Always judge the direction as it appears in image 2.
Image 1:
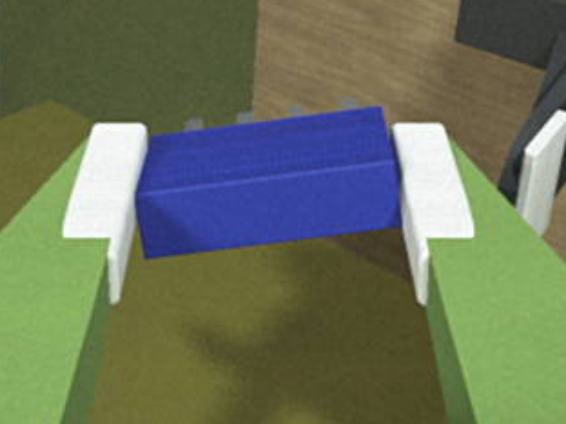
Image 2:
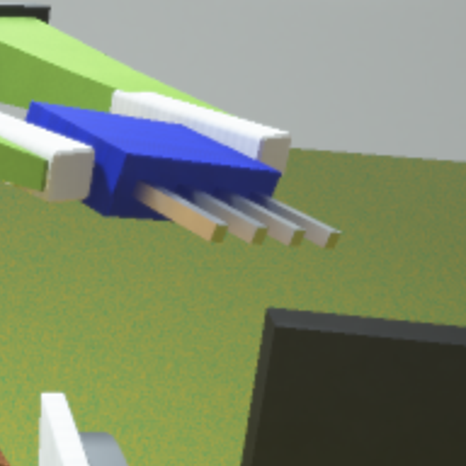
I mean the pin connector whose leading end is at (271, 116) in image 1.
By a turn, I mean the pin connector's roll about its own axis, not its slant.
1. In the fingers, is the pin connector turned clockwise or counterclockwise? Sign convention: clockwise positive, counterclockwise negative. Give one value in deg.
8.3
